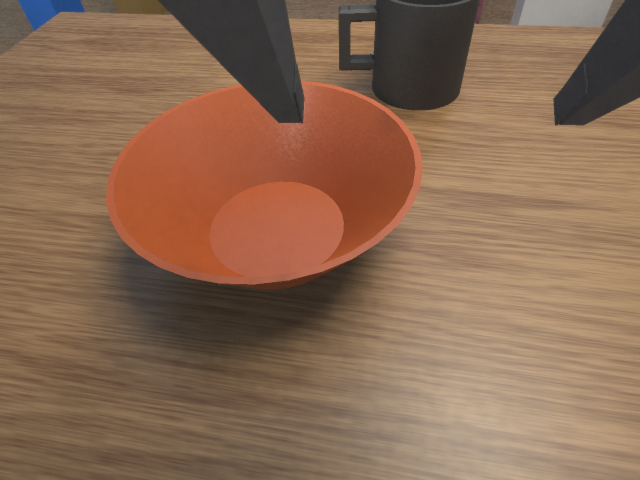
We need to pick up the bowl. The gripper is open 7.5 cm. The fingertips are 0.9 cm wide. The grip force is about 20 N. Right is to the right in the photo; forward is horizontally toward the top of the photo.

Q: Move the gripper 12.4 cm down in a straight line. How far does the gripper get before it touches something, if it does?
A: About 7.2 cm
